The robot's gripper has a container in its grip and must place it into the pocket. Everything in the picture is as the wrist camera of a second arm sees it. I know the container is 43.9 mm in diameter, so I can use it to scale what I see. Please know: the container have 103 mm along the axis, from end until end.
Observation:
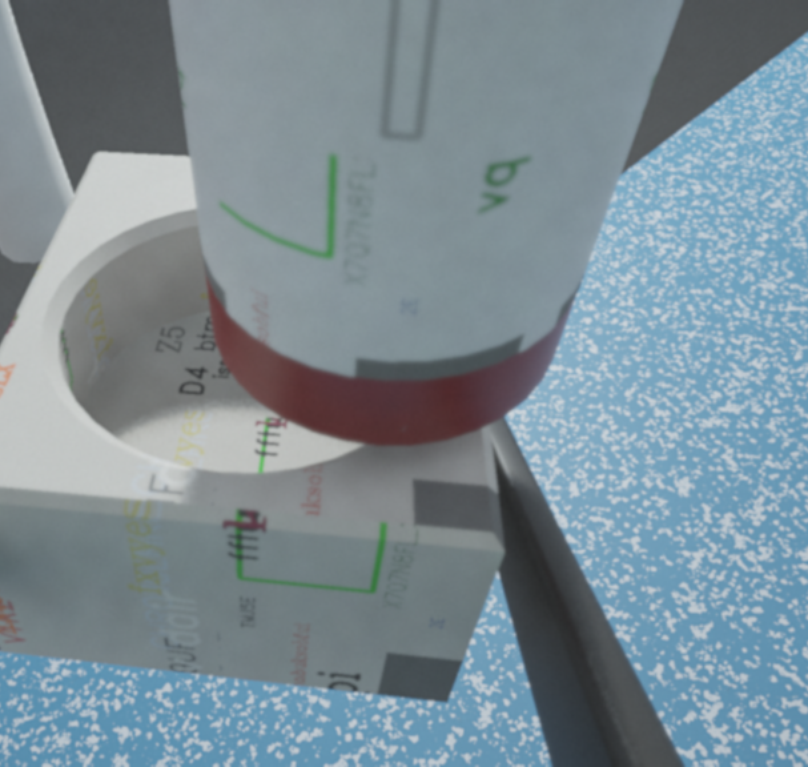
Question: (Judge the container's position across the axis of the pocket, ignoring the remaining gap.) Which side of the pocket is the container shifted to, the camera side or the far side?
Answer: The camera side, 4.8 mm.
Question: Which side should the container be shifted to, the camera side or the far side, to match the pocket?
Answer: The far side, 4.8 mm.
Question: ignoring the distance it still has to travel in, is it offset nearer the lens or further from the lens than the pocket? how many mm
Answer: nearer the lens, 4.8 mm
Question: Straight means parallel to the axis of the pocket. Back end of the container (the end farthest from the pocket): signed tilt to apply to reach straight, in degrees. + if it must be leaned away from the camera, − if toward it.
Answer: 6°
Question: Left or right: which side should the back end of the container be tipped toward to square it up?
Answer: Right
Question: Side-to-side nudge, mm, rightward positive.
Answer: -18.0 mm
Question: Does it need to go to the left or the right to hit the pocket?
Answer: left
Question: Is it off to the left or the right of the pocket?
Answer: right
